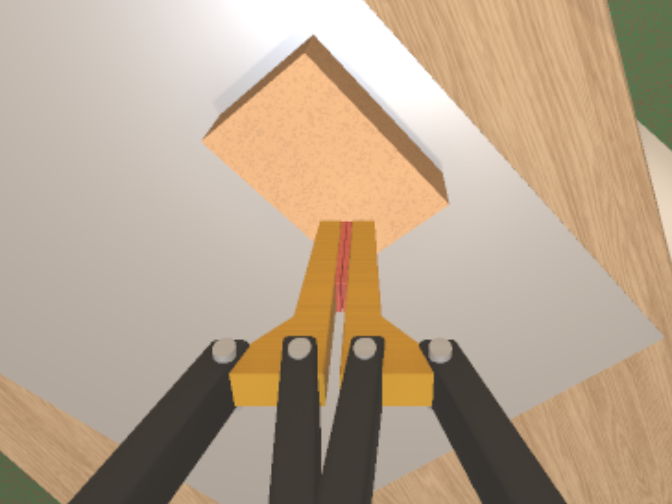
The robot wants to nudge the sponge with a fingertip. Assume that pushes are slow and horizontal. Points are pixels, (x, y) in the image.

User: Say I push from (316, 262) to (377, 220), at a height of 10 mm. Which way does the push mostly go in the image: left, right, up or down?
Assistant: right

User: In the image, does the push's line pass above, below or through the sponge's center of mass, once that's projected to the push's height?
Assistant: Below it

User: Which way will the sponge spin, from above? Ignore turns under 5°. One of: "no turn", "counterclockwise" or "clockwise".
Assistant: counterclockwise
